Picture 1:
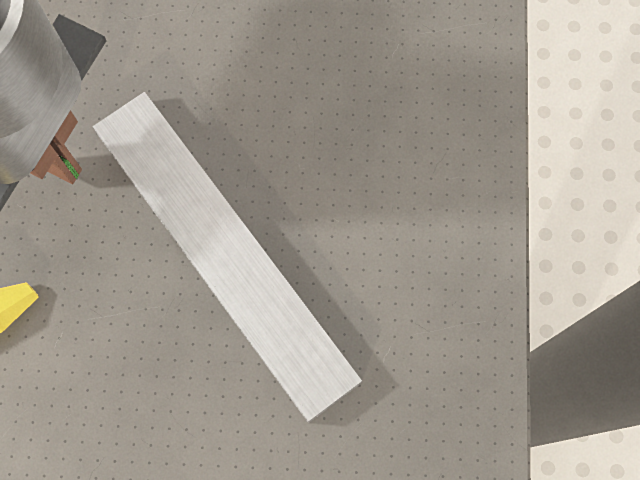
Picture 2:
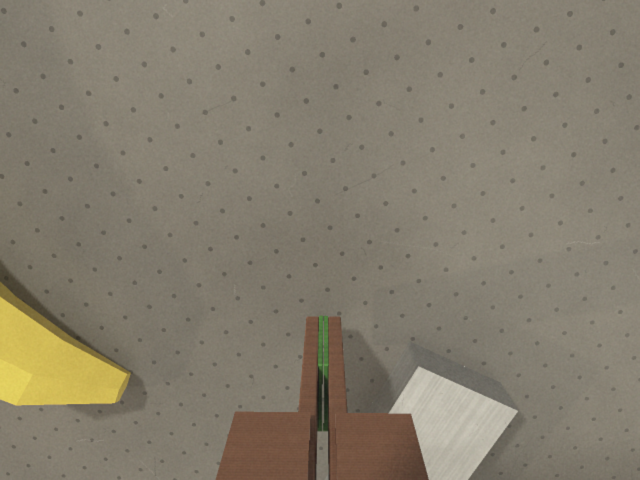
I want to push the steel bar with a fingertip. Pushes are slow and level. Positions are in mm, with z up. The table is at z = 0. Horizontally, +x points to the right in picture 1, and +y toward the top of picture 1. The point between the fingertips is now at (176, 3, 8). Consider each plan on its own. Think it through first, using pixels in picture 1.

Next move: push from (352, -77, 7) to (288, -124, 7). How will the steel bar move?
Center of mass: (224, 252)
Path: (420, 330) to (286, 431)
Looking along the push, its line passes 87 mm left of the center of mass.
Pushing on the left turns it clockwise.
Answer: It slides, and turns clockwise by about 25° (seen from above).

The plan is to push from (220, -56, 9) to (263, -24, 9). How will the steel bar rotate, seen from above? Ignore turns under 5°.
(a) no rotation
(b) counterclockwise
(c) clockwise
Center of mass: (224, 252)
Path: (147, 287) to (237, 222)
Looking along the push, its line passes 8 mm left of the center of mass.
Pushing on the left turns it clockwise.
Answer: c

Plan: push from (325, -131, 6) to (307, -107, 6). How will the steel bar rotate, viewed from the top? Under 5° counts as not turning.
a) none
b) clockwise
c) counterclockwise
Center of mass: (224, 252)
Path: (366, 446) to (327, 394)
Looking along the push, its line passes 1 mm left of the center of mass.
That leaves almost no lever to turn it.
Answer: a
